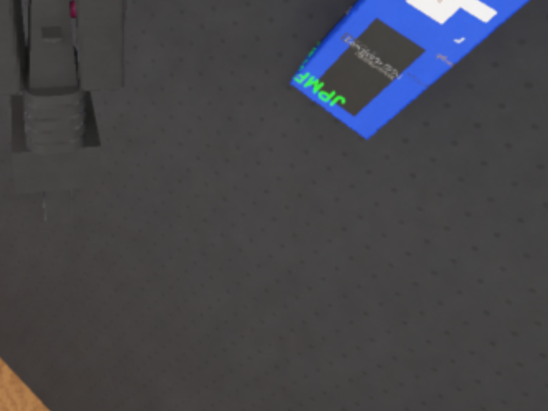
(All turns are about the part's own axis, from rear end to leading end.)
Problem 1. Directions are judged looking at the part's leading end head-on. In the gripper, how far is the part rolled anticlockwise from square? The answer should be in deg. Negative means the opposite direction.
-5
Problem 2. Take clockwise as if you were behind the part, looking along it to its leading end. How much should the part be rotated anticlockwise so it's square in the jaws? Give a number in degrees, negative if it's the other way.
-5
